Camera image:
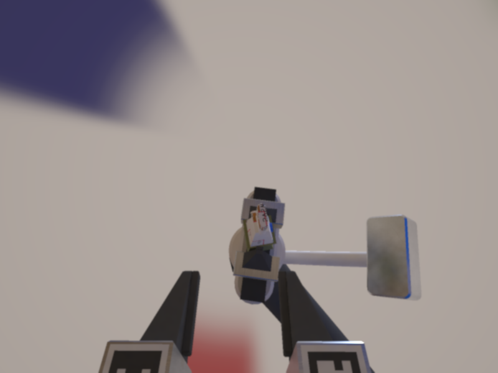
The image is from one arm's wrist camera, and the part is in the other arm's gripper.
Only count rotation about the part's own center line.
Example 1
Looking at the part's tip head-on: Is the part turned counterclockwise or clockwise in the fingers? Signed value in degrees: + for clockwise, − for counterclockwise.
-17
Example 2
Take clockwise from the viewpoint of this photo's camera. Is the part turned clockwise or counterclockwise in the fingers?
Counterclockwise
